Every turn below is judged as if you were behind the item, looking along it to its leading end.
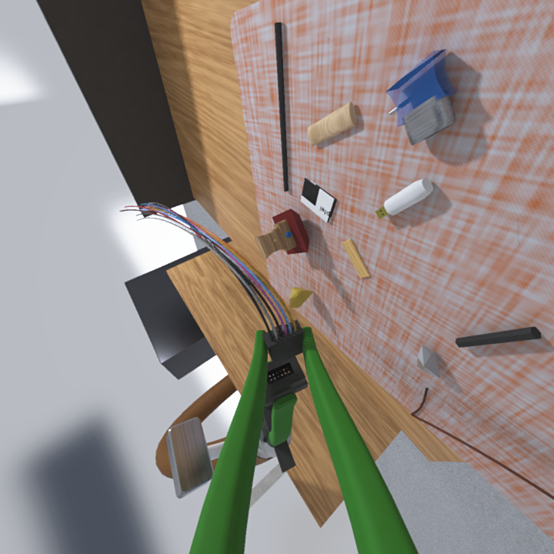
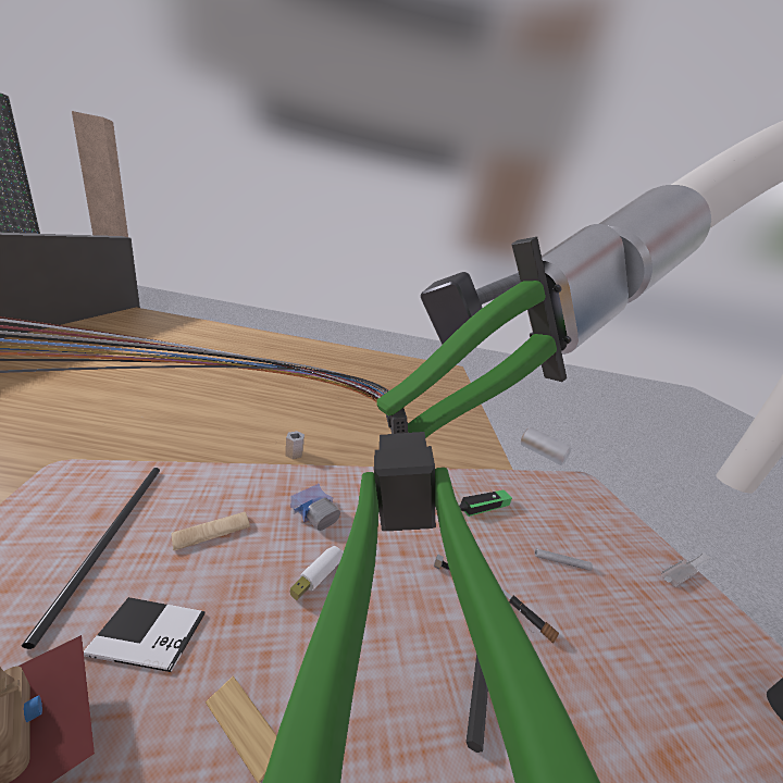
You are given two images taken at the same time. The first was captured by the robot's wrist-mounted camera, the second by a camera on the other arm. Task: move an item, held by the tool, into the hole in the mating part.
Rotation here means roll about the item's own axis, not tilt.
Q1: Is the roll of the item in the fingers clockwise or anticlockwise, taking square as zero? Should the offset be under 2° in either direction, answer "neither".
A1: anticlockwise
